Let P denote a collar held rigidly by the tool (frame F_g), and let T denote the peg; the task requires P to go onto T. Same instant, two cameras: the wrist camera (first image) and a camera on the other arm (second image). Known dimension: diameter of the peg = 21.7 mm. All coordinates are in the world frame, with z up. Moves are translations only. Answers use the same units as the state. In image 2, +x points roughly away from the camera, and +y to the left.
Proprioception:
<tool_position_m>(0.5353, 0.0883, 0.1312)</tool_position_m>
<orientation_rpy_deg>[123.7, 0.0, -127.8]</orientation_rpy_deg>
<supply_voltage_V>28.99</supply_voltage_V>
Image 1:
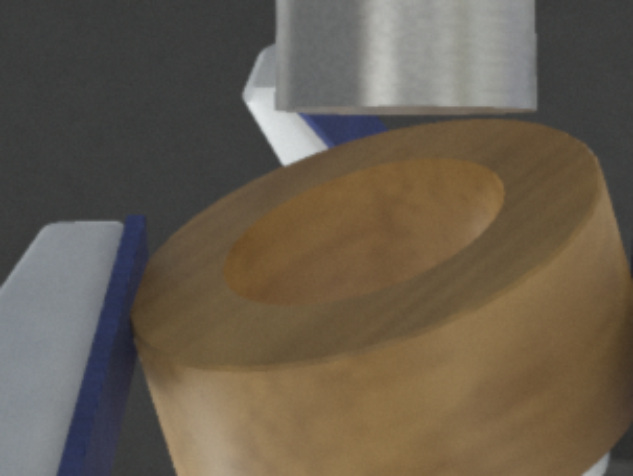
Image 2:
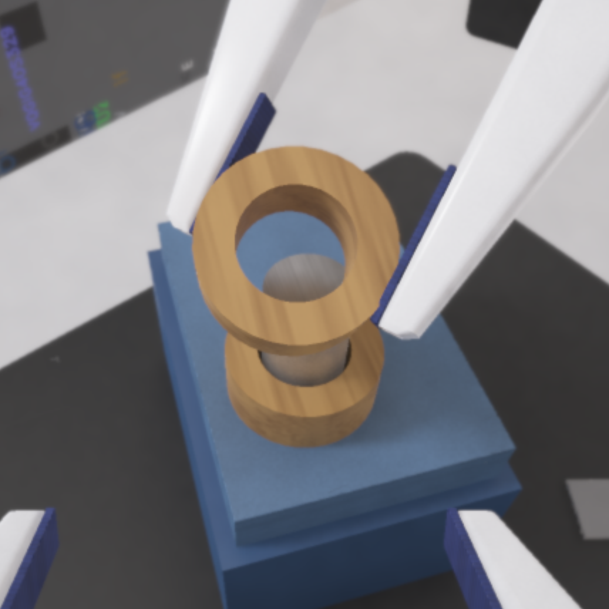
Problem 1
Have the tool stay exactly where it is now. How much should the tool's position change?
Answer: (0.0000, 0.0000, 0.0000)
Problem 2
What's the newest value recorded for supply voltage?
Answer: 28.99 V
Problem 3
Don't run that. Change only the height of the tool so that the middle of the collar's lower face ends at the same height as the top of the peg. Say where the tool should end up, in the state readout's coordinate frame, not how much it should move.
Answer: (0.5353, 0.0883, 0.1219)
